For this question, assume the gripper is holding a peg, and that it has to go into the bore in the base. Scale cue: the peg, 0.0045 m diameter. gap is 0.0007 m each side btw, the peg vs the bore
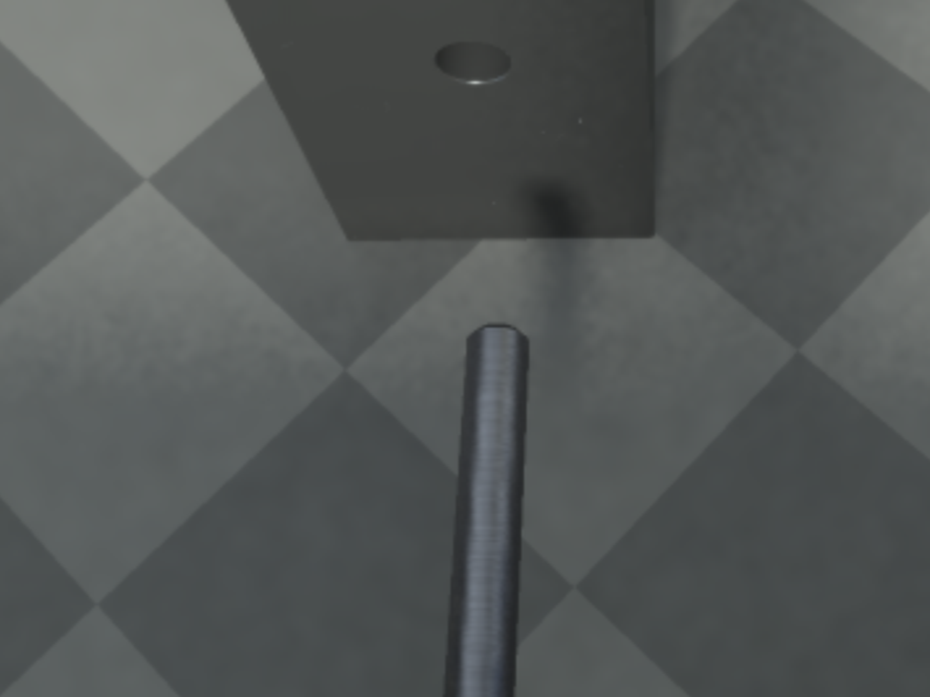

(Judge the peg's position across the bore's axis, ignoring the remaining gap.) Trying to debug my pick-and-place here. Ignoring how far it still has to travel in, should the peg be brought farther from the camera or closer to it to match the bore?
Farther

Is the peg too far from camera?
No

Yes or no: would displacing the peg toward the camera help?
No

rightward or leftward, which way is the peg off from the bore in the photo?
rightward

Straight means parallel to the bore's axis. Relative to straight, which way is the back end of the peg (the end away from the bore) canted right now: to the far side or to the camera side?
Camera side
